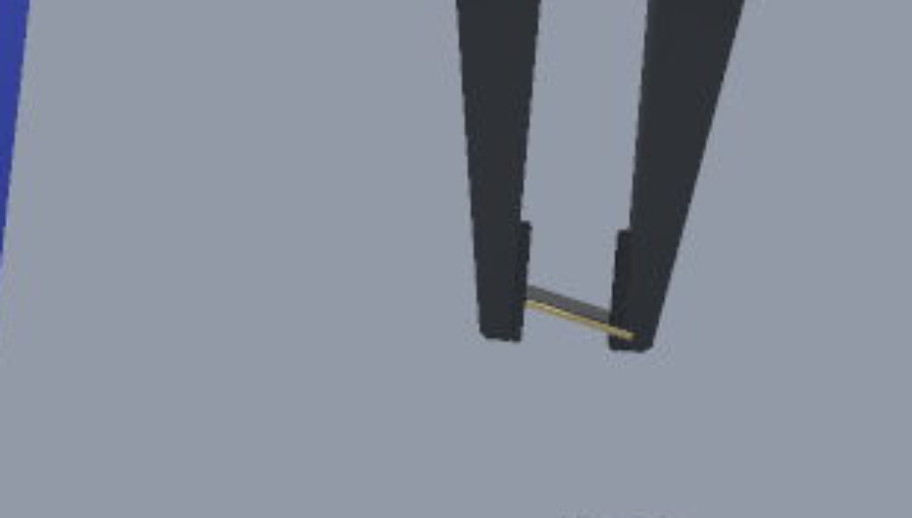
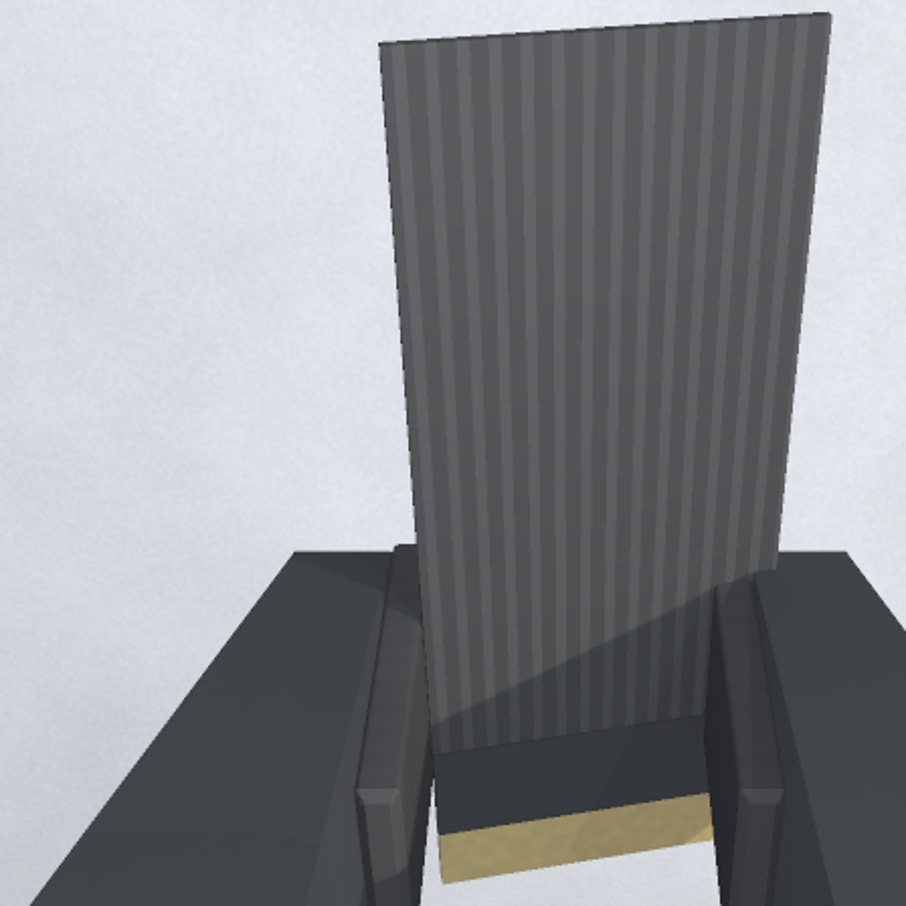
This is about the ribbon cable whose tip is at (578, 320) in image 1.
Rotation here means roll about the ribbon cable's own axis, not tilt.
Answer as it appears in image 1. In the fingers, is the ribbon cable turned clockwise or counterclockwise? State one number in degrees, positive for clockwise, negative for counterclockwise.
+13

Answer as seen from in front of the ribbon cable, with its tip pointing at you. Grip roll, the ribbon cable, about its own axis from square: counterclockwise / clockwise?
clockwise

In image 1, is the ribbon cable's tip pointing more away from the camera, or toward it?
toward

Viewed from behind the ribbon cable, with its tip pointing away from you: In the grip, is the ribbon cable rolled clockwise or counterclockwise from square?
counterclockwise
